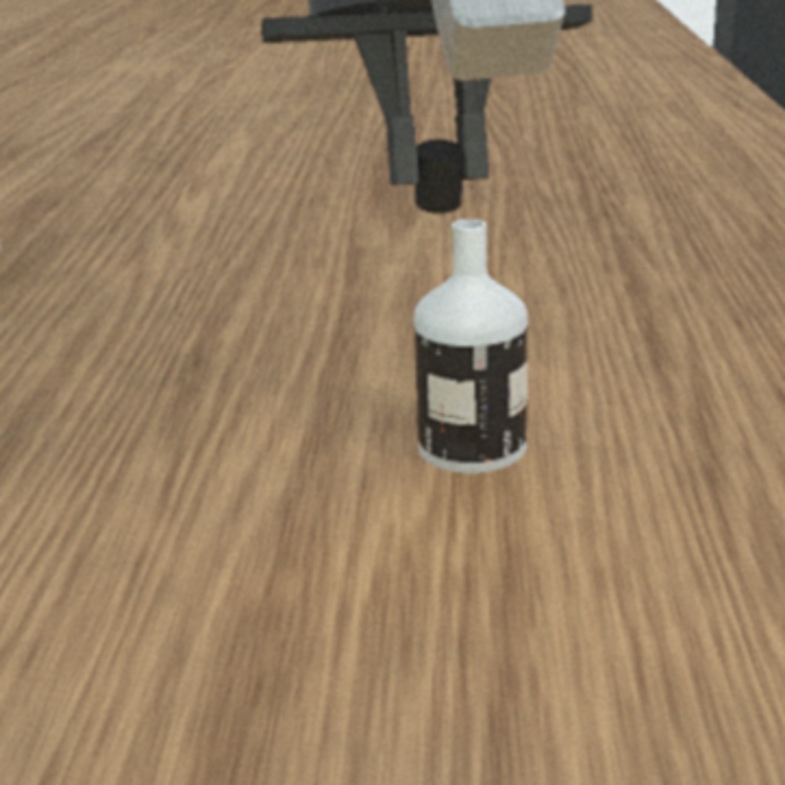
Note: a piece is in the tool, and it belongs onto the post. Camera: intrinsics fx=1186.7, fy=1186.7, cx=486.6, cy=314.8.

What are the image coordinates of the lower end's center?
(438, 202)
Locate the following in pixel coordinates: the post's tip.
(469, 224)
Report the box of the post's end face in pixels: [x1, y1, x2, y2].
[452, 219, 486, 229]
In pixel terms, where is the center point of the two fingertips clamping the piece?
(439, 182)
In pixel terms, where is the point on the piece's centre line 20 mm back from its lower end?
(439, 150)
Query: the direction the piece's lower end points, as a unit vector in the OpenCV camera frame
[-0.04, 0.82, 0.58]
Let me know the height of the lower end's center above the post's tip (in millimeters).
9.8 mm
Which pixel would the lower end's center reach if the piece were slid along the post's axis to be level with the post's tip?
(439, 228)
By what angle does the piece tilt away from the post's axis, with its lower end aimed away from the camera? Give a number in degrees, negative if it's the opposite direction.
13
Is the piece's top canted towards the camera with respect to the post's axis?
Yes
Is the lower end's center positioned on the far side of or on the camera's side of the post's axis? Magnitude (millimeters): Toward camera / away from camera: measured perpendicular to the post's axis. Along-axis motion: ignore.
Hard to tell from this view: somewhere between 13.0 mm to the camera's side and 3.0 mm to the camera's side. A closer look or another angle would help.
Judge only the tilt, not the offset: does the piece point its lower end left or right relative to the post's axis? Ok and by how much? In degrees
Left, 2 deg
